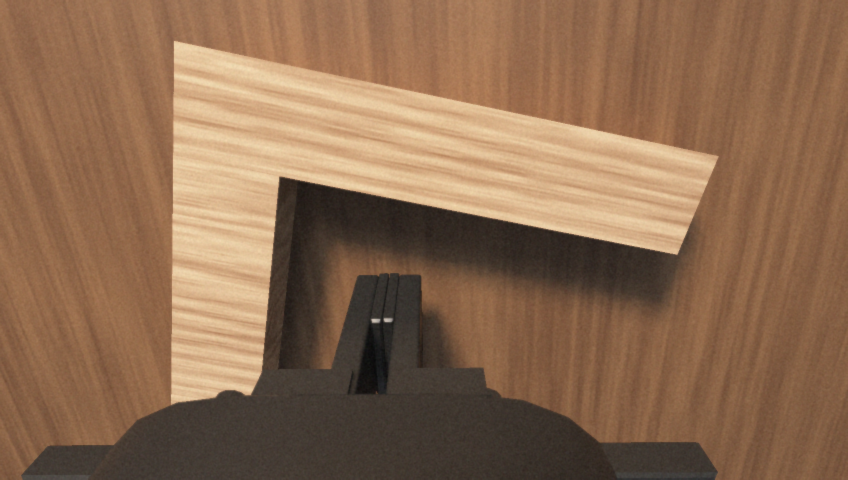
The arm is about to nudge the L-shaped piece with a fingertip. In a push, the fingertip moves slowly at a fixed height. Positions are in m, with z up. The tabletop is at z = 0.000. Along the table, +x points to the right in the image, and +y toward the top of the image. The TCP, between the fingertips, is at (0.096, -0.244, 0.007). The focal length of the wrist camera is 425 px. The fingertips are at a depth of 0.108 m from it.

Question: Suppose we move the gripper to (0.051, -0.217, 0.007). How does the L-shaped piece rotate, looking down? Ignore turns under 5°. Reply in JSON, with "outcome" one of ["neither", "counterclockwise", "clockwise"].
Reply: {"outcome": "clockwise"}

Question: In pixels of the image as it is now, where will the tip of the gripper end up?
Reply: (196, 204)

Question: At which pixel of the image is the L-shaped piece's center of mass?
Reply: (346, 227)
